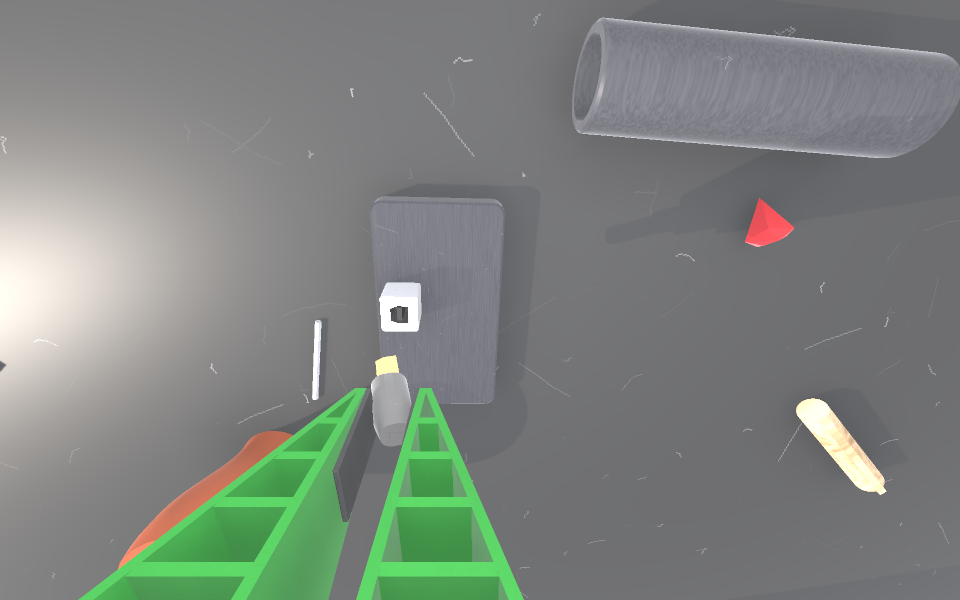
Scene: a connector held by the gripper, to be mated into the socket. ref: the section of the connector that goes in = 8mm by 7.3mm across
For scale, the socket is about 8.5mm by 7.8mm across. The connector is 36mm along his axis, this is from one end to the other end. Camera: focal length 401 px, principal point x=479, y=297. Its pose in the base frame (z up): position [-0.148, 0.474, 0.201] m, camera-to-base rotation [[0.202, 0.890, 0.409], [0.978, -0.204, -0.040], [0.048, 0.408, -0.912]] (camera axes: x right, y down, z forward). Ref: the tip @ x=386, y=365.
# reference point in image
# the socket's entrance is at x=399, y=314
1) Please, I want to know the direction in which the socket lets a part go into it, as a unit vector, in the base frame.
[0.00, 0.00, -1.00]
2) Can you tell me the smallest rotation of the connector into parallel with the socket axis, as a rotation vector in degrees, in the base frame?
[13, -2, 0]
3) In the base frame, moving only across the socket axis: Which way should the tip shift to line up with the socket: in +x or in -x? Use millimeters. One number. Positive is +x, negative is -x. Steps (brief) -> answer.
Move right ≈ -0.9 mm, along [0.51, 0.86, 0.00]
Move away from the camera ≈ -2.4 mm, along [0.86, -0.51, 0.00]
x: -0.9 × 0.51 + -2.4 × 0.86 = -2.5 mm
Answer: -2.5
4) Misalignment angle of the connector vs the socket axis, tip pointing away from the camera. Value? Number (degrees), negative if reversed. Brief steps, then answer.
Tip at x=386, y=365
30 mm back along its center line: x=394, y=420
If it were straight, that would be at x=370, y=423
The difference has a component of 6.4 px toward the camera
At about 2.67 px/mm, that's 6.4 / 2.67 = 2.4 mm
Its tail end leans asin(2.4 / 30) = 5° that way, so its tip points away from the camera
Answer: 5
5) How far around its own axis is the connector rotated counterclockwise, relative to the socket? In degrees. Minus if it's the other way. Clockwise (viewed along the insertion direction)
2
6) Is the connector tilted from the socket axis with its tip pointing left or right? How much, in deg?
left, 13°
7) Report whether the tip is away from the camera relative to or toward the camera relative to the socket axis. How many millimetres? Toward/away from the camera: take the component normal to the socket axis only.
away, 2.4 mm
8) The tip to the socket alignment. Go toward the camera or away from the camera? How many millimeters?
toward, 2.4 mm
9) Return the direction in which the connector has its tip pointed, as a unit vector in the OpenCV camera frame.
[-0.28, -0.39, 0.88]
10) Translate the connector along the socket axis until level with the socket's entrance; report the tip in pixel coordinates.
x=399, y=320
